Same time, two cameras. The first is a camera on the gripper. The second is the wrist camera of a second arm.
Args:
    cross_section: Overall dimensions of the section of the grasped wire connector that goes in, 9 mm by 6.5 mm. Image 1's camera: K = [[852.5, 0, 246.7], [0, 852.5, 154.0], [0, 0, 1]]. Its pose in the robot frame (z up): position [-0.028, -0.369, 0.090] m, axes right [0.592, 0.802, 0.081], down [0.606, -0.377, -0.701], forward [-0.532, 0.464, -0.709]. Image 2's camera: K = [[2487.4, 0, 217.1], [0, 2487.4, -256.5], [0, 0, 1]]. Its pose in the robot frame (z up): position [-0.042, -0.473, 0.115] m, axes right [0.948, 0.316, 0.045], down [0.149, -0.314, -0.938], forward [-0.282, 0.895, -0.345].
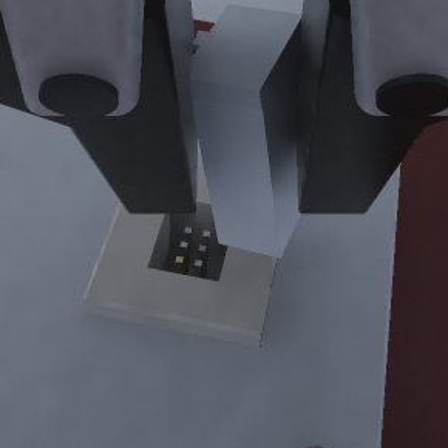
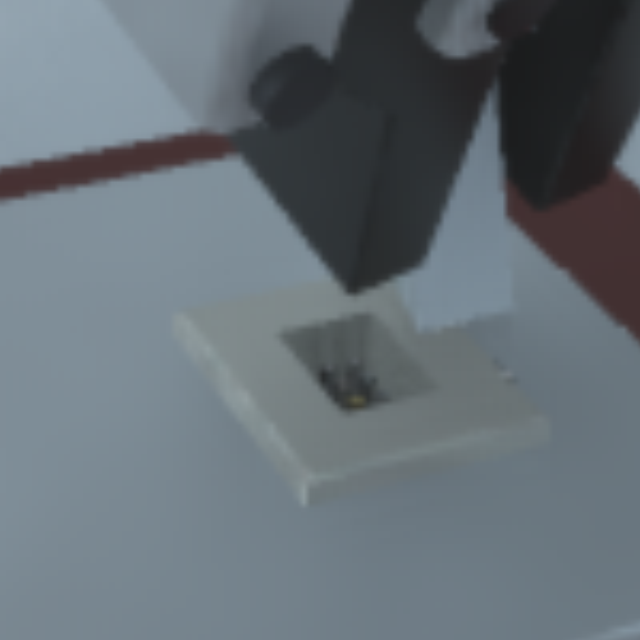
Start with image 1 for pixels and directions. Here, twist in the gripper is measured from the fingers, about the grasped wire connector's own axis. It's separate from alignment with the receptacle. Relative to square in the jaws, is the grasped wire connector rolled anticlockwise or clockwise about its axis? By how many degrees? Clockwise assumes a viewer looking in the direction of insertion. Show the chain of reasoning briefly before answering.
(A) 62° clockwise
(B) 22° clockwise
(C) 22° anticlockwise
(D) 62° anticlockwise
Across its tip, its midline runs from x=236, y=212 to x=296, y=226
Square in the fingers, that would run from x=233, y=221 to x=298, y=217
So it's rolled about 22° clockwise
Answer: B
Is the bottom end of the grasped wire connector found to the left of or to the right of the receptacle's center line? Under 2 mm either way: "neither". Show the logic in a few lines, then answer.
Tip at x=265, y=219, receptacle at x=193, y=237
Gap along the axis ≈ 3.6 mm
Pushed straight in, it lands at x=262, y=241
Its miss has a component of 68.9 px to the right
Scale that way ≈ 9.67 px/mm
Offset = 68.9 / 9.67 = 7.1 mm
Answer: right
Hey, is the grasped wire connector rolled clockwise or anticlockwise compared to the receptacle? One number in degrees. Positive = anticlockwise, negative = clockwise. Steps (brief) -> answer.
Across its tip, its midline runs from x=236, y=212 to x=296, y=226
Matched to the receptacle, that would run from x=234, y=217 to x=297, y=221
So it's rolled about 12° clockwise
Answer: -12
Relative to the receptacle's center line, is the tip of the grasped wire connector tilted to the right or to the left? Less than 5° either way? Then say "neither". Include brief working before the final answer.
Tip at x=265, y=219
20 mm back along its center line: x=245, y=62
If it were straight, that would be at x=288, y=65
The difference has a component of 43.6 px to the left
At about 11.87 px/mm, that's 43.6 / 11.87 = 3.7 mm
Its top leans asin(3.7 / 20) = 11° that way, so its tip points to the right
Answer: right
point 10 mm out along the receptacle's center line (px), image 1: x=197, y=170
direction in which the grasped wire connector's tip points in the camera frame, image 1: [0.10, 0.72, 0.69]
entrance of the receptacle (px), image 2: x=357, y=360
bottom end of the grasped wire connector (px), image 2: x=445, y=284
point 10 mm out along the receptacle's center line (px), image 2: x=367, y=229
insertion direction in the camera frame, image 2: [-0.04, 0.94, 0.34]
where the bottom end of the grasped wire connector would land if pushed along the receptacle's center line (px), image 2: x=441, y=330
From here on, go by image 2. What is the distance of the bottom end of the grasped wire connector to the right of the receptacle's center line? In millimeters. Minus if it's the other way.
5.4
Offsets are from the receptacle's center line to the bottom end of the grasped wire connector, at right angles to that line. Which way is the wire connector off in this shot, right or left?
It's off to the right.
